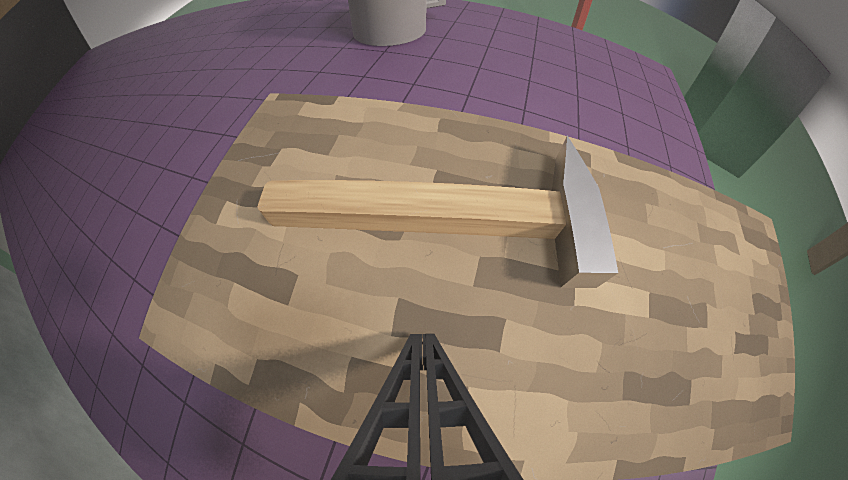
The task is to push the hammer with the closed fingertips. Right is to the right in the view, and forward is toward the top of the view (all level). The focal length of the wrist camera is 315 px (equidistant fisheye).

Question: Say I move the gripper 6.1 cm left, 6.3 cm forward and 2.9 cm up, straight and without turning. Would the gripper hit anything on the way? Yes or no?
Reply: No

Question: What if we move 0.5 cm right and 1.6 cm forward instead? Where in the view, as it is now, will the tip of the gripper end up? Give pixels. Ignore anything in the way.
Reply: (431, 307)
